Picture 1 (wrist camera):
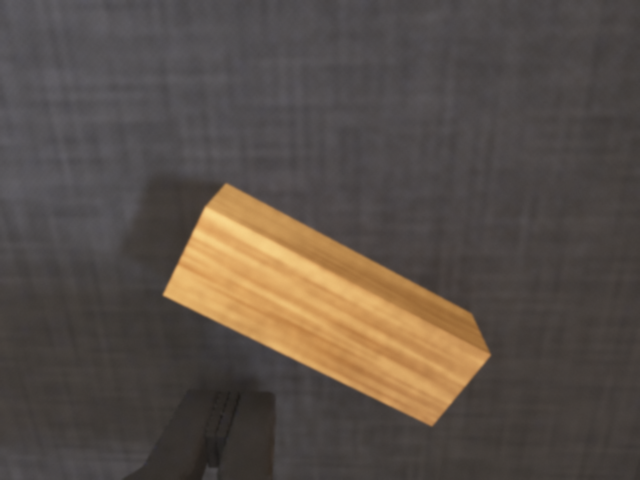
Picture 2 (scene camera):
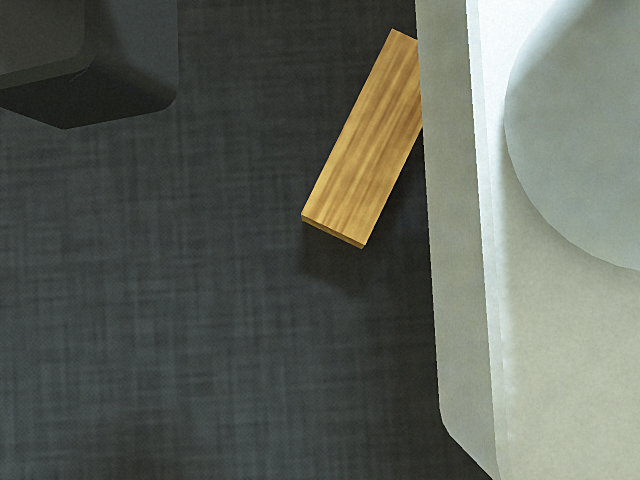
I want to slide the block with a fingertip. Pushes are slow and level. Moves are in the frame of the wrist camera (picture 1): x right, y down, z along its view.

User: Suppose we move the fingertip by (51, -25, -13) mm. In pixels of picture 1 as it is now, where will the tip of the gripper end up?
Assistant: (439, 317)

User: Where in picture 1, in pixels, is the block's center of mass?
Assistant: (329, 305)

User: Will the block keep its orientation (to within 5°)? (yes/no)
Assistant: no
